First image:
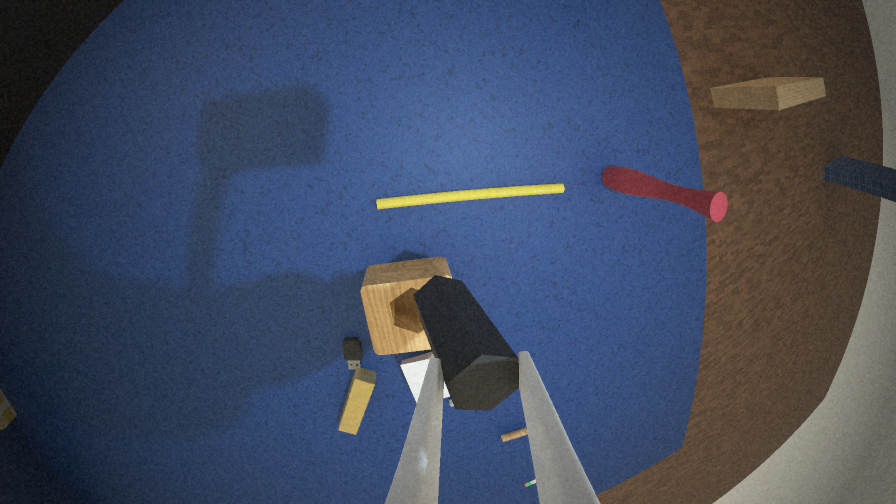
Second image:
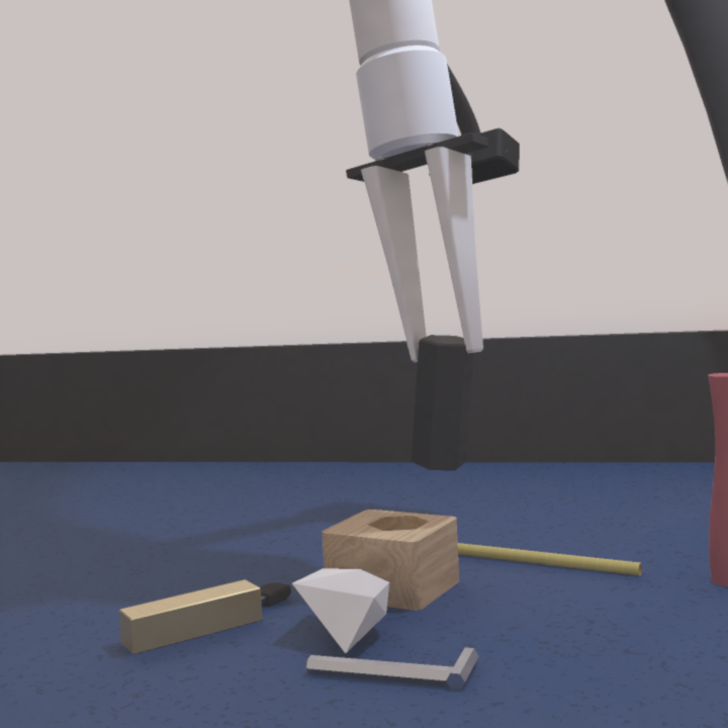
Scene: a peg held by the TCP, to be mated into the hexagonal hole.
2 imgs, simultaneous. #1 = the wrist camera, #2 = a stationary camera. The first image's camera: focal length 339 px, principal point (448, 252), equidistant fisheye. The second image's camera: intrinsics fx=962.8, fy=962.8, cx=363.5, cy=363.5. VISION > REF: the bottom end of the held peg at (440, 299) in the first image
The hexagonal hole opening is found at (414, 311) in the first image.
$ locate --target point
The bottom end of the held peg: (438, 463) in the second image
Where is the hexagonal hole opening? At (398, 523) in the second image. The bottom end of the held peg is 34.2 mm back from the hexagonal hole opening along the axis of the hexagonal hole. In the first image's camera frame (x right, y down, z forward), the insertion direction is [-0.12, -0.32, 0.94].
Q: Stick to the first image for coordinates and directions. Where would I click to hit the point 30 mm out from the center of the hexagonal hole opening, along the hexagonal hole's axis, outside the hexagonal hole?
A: (416, 333)
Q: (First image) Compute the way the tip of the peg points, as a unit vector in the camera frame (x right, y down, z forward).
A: [-0.27, -0.34, 0.90]
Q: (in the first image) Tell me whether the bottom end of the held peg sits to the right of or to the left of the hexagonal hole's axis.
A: right
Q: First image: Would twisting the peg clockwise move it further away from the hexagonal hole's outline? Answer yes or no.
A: No
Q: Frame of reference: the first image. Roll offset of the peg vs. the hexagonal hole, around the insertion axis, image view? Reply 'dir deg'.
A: ccw 5
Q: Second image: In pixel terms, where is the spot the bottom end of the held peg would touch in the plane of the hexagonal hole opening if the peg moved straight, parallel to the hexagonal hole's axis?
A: (441, 515)
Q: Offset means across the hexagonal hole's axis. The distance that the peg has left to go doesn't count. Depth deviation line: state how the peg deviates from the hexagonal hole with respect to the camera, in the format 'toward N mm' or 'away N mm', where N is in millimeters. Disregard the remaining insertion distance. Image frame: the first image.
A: toward 24.9 mm
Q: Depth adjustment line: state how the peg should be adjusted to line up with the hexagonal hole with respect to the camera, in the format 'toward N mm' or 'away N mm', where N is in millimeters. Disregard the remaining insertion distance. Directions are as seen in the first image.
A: away 24.9 mm
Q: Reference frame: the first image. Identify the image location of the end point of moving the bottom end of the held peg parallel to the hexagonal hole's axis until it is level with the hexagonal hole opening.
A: (435, 277)
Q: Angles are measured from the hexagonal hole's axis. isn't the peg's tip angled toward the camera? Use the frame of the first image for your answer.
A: yes
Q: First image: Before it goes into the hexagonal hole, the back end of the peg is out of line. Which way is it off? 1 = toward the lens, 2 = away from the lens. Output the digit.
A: 2
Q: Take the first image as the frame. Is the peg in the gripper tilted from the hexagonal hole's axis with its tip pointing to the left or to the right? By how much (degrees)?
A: left, 9°
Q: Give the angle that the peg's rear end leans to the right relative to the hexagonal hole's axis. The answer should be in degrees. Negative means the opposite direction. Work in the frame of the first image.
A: +9
